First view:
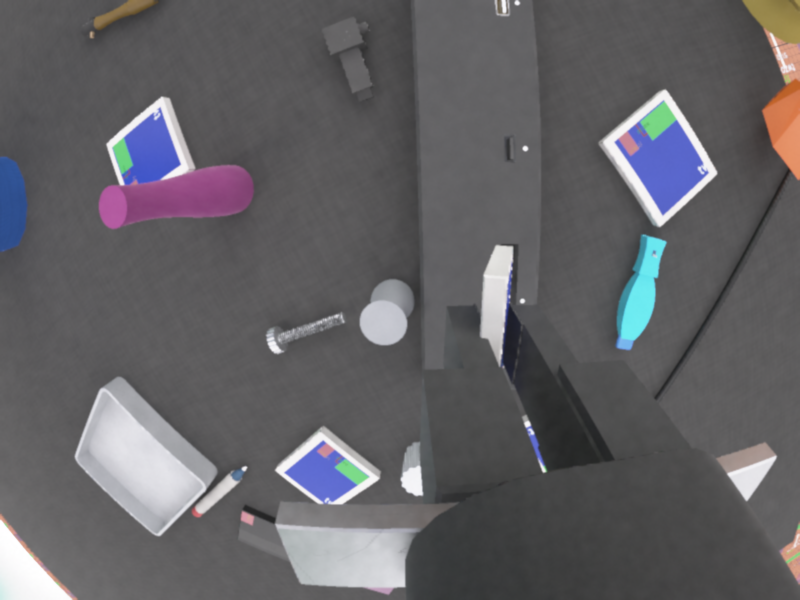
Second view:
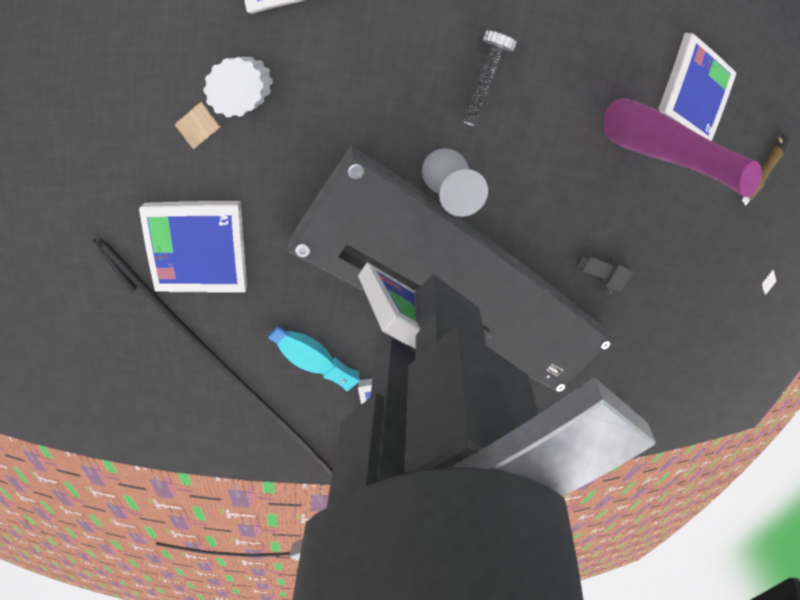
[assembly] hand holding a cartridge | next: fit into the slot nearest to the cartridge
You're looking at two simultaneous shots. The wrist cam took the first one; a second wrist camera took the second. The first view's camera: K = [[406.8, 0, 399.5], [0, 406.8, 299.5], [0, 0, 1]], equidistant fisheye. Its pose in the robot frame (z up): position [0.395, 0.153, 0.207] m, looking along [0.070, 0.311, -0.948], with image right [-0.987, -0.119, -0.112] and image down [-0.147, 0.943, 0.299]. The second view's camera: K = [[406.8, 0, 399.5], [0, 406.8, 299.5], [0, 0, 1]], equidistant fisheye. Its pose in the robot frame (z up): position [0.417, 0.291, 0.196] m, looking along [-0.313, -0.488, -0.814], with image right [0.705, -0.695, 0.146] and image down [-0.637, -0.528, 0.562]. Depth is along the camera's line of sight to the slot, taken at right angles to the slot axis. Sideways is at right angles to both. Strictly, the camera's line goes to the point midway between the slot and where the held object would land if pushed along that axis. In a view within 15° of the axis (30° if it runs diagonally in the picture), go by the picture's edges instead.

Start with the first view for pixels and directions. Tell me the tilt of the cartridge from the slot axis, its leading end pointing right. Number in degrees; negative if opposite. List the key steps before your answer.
Leading end at (500,309)
30 mm back along its center line: (494,337)
If it were straight, that would be at (511,337)
The difference has a component of 15.4 px left
At about 2.96 px/mm, that's 15.4 / 2.96 = 5.2 mm
Its rear end leans asin(5.2 / 30) = 10° that way, so its leading end points right
So: +10
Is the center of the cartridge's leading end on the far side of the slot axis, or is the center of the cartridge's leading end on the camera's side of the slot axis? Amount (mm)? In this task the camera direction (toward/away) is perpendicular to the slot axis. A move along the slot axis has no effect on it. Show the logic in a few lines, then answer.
The first view: leading end at (500,309), slot at (507,300)
The second view: leading end at (410,297), slot at (388,276)
Let g be the gap along the axis, d the offset away from the first view's camera, and s the offset to the right in the first view
s ≈ -4.4 mm
In the first view it looks 1.8 mm out along the axis: 0.33 g + 0.94 d + 0.03 s = 1.8
In the second view it looks 11.2 mm out along the axis: 0.53 g - 0.33 d + 0.78 s = 11.2
Solving: g = 23.7 mm, d = -6.3 mm
So: camera's side, 6.3 mm
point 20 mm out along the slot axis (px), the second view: (393,299)
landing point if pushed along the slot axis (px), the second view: (402,269)
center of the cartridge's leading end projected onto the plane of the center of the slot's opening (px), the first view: (494,292)
